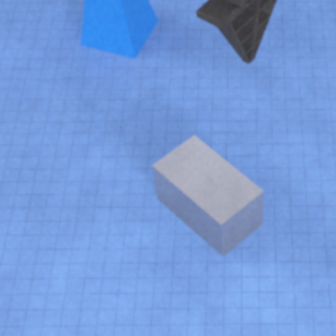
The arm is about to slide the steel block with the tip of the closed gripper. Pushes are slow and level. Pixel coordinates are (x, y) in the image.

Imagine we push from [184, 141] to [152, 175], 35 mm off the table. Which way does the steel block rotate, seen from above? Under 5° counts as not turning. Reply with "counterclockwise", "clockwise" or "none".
counterclockwise
